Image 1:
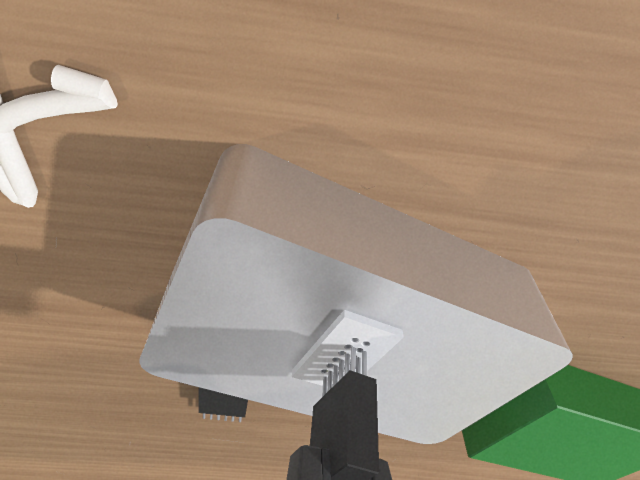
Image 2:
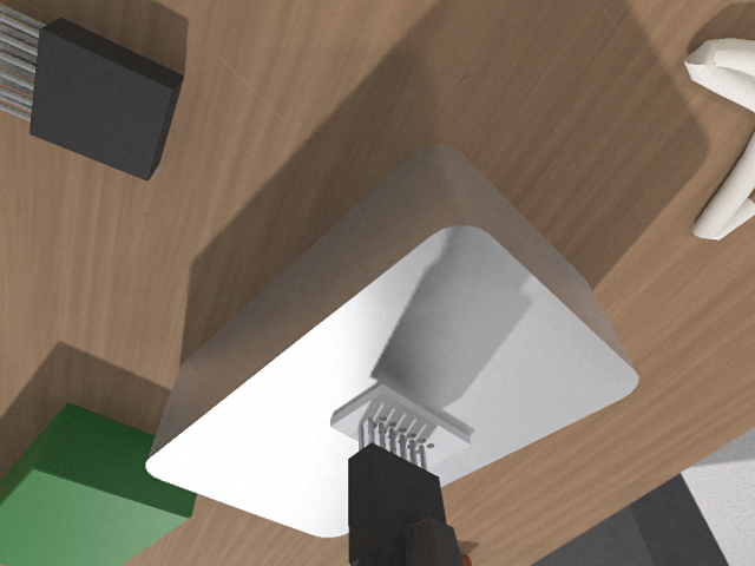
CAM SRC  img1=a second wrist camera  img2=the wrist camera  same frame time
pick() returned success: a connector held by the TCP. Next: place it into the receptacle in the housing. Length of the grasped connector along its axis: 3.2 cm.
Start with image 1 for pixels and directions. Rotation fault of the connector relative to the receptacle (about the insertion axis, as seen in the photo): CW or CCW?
CCW
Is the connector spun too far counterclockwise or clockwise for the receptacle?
Counterclockwise
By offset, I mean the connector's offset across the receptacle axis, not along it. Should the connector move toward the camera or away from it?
toward
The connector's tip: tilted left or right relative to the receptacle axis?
Right
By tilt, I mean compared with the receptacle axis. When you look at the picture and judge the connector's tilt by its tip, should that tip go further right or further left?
The tip should go further left.
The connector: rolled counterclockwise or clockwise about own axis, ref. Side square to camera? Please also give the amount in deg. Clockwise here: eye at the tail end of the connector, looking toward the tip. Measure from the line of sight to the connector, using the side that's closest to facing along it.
Clockwise, 27 deg
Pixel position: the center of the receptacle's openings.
[344, 358]
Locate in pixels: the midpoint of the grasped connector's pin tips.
[344, 365]
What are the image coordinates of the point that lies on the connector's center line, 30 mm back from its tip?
[340, 477]
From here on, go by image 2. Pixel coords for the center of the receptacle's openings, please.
[402, 436]
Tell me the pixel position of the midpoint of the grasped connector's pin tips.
[391, 436]
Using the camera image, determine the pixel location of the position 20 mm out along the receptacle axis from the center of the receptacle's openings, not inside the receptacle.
[408, 516]
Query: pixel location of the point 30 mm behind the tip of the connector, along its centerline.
[403, 563]
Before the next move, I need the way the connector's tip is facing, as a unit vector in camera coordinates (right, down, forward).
[-0.05, -0.60, 0.80]
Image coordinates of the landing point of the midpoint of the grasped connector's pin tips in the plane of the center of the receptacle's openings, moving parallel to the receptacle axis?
[391, 434]
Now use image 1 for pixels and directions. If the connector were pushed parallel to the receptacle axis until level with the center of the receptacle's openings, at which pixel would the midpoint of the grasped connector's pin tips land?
[344, 363]
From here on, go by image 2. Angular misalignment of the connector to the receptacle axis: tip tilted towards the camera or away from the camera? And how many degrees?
Away, 4 deg
